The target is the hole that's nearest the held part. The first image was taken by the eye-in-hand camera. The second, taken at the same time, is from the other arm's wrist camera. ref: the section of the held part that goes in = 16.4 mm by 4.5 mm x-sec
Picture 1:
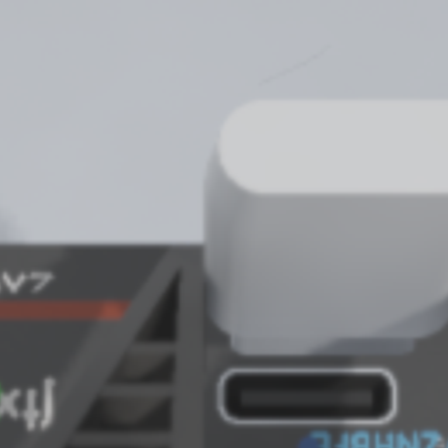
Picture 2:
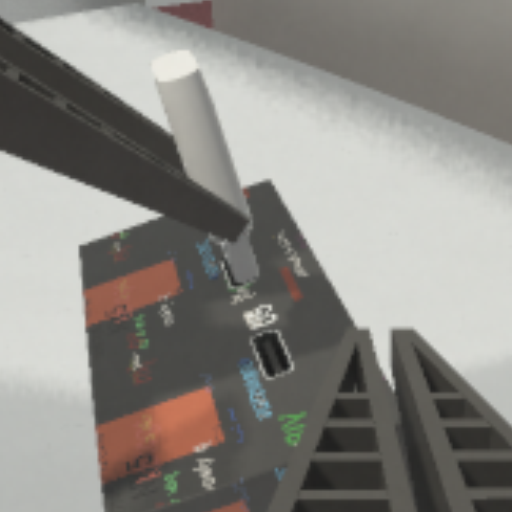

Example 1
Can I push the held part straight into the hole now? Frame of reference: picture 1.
Yes. It's lined up and straight, so guide it straight in.
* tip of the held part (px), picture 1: (322, 331)
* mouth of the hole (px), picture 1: (307, 395)
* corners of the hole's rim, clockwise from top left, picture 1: (222, 372), (391, 372), (393, 419), (223, 419)
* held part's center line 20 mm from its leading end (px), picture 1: (339, 247)
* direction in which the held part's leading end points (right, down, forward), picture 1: [0.00, 0.34, 0.94]
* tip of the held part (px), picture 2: (241, 263)
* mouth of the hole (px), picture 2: (271, 353)
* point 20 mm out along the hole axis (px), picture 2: (240, 260)
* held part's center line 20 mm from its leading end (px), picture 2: (207, 163)
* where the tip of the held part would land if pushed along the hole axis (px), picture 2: (272, 353)
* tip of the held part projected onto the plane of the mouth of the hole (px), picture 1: (310, 395)
